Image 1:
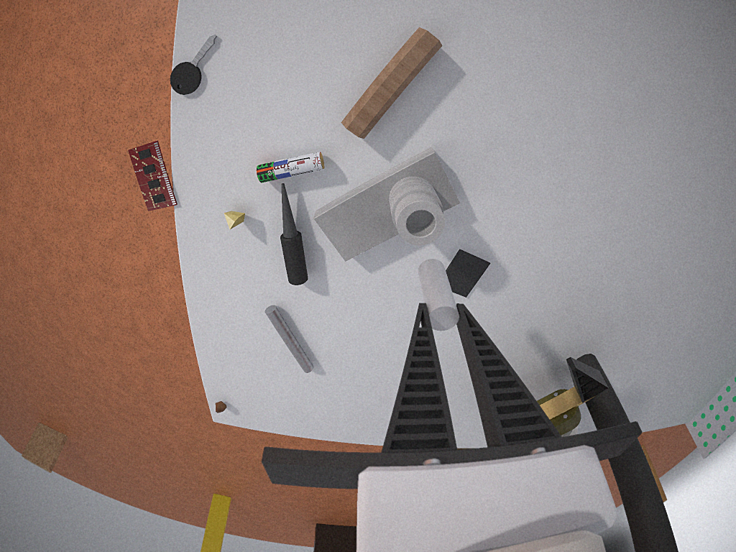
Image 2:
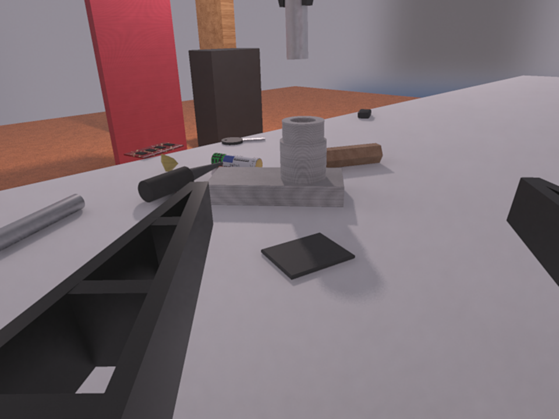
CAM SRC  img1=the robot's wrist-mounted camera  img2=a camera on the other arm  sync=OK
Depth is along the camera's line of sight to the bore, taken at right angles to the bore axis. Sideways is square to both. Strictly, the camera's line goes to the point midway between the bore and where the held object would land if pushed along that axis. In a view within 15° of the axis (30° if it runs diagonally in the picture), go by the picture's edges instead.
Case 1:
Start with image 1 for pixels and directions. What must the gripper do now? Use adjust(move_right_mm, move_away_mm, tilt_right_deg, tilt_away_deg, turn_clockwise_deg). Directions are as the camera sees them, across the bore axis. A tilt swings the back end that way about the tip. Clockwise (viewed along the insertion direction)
adjust(2.3, -7.0, 1, 0, 0)
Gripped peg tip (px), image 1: (431, 270)
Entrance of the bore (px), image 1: (421, 223)
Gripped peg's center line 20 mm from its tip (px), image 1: (436, 292)
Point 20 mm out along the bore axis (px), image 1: (425, 238)
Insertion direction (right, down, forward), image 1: [0.01, -0.57, 0.82]
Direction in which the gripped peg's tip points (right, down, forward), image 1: [0.03, -0.57, 0.82]
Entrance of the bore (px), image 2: (303, 119)
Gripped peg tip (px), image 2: (297, 58)
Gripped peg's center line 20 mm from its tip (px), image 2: (296, 26)
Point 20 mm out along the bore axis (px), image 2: (303, 91)
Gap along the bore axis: 42.5 mm
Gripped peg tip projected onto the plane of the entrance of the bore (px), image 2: (297, 121)
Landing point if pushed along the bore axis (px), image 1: (420, 234)
